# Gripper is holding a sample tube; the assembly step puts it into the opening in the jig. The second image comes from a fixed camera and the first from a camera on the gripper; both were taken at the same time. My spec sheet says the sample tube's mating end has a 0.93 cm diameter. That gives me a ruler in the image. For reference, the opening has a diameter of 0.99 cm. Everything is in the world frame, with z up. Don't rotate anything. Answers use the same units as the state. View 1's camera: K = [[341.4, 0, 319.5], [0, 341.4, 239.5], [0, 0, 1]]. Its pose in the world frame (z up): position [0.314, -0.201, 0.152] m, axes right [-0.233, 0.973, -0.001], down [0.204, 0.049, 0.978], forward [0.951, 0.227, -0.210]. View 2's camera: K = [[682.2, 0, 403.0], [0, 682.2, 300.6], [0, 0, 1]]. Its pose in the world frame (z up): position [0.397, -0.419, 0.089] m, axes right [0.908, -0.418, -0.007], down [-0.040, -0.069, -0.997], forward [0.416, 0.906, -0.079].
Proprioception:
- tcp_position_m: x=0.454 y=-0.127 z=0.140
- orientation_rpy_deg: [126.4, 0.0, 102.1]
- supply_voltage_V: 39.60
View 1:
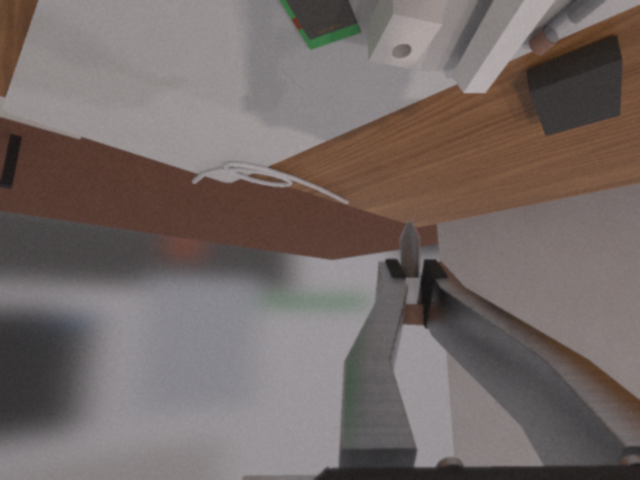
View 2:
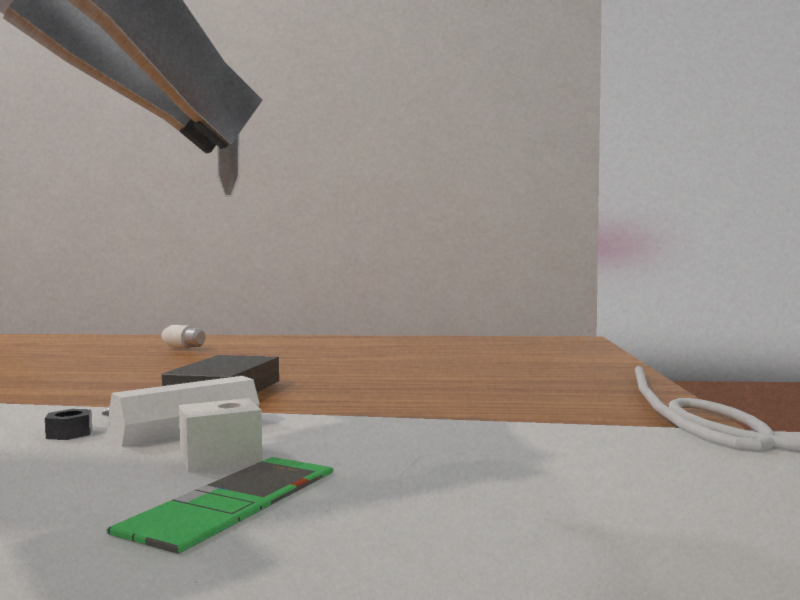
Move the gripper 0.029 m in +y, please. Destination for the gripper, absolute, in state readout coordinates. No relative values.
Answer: x=0.454 y=-0.098 z=0.140
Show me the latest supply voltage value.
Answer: 39.60 V
